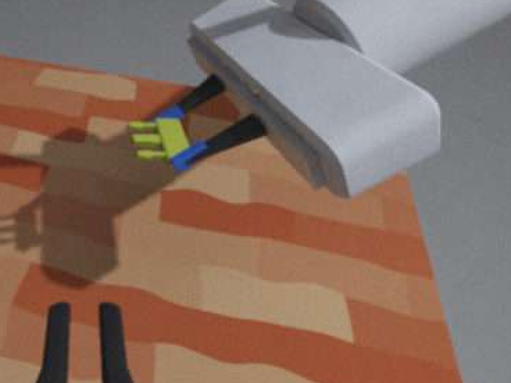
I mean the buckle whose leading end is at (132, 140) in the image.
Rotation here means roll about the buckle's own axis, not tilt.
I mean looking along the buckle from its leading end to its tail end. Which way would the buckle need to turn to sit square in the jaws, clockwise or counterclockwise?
Counterclockwise
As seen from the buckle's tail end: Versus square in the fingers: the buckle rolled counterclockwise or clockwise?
Counterclockwise
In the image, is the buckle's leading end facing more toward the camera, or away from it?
Toward
